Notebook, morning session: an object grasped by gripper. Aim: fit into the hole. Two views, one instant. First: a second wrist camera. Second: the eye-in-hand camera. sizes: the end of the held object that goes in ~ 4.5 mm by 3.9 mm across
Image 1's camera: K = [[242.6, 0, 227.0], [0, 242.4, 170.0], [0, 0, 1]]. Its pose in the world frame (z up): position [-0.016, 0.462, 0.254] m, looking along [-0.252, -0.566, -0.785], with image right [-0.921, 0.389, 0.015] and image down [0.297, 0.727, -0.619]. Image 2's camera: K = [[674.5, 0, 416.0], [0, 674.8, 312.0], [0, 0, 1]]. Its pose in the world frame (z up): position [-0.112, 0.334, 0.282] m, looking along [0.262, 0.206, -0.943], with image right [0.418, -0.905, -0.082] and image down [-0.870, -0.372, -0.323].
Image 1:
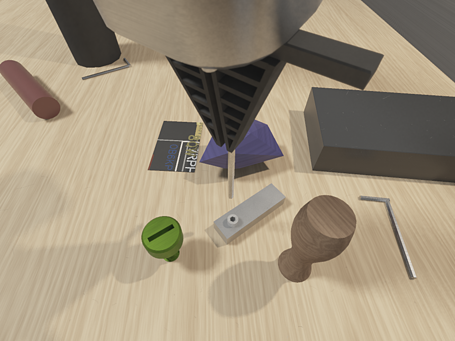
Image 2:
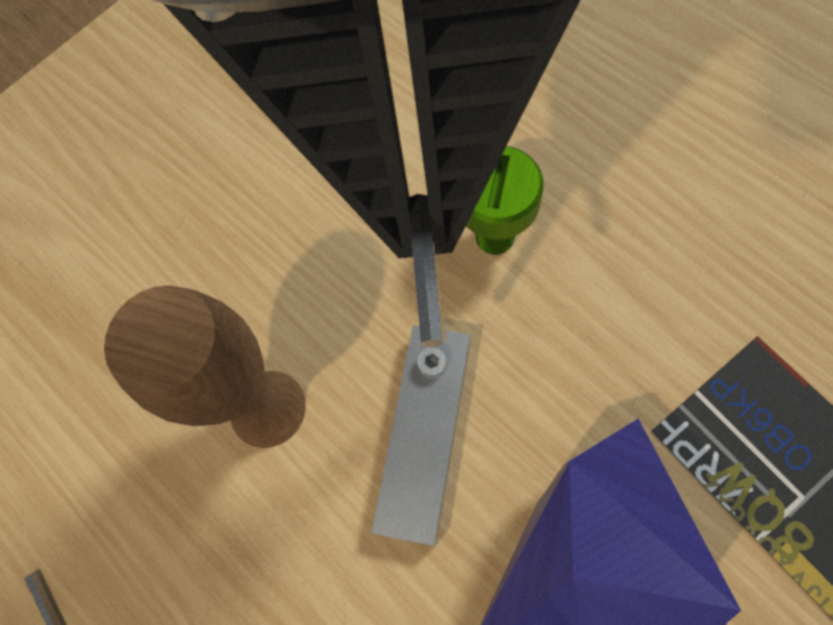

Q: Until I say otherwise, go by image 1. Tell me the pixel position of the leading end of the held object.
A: (230, 196)

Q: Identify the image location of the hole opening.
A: (232, 219)

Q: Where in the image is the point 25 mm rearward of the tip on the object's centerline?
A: (231, 179)

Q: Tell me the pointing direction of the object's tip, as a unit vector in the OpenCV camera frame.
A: [0.00, 0.61, 0.80]

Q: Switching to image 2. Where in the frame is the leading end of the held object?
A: (439, 335)

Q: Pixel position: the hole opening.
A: (431, 361)

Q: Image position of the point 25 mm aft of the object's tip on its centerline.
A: (434, 306)

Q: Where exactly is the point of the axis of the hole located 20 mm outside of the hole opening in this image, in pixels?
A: (427, 345)

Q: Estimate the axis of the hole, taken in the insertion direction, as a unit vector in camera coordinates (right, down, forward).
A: [0.08, 0.32, 0.94]

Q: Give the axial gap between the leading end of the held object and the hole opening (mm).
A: 32.3 mm

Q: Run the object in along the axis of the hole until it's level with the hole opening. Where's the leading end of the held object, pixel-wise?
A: (444, 362)

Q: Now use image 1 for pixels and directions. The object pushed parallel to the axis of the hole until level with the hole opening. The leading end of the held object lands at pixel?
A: (229, 215)

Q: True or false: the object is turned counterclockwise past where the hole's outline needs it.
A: True

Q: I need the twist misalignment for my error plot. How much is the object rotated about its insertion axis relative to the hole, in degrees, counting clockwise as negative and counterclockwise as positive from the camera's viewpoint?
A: 15.7°

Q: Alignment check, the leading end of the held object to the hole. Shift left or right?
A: right

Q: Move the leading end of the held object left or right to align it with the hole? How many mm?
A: right, 2.9 mm

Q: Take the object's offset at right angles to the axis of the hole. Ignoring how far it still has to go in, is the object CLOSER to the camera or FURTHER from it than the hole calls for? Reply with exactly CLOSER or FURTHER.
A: FURTHER

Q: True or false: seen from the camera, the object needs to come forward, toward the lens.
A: True

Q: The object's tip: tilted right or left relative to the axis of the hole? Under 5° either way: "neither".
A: neither

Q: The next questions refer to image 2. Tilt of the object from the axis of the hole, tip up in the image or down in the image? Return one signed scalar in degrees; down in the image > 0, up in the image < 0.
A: 1.4
